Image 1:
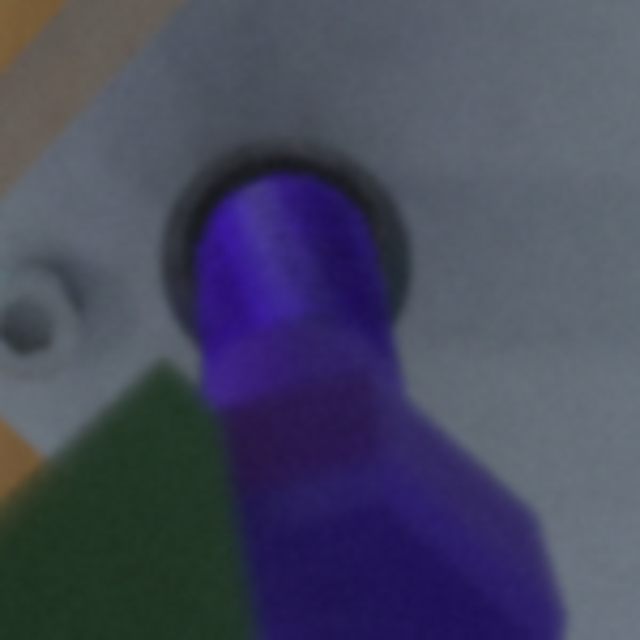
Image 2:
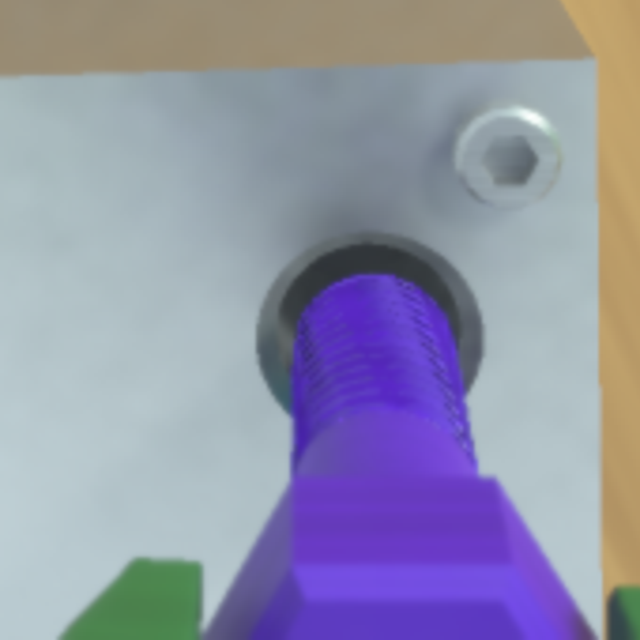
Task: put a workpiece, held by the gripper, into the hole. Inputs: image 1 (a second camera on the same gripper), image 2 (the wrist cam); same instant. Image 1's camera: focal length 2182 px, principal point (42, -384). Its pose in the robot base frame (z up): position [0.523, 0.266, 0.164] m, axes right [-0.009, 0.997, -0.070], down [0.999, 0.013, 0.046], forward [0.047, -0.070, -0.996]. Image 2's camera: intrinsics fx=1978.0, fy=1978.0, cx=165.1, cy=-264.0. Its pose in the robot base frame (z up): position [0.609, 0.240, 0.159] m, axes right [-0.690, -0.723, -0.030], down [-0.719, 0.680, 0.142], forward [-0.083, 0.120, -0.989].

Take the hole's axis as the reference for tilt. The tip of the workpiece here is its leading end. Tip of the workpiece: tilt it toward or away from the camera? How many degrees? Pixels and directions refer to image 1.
Away, 3°
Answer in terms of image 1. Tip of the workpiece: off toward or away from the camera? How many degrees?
Toward, 3°
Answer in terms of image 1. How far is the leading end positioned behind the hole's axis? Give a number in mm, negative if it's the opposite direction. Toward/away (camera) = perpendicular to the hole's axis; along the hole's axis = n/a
-0.4
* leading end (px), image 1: (287, 258)
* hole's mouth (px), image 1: (285, 262)
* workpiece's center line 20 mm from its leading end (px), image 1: (305, 430)
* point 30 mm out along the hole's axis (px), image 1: (314, 509)
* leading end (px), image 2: (373, 348)
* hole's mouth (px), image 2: (369, 340)
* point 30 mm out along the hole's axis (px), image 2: (416, 629)
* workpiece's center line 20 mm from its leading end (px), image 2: (386, 509)
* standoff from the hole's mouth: 0.4 mm
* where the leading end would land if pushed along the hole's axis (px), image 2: (372, 345)
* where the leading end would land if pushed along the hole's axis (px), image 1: (287, 256)
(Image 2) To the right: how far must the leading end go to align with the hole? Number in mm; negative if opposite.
-0.1
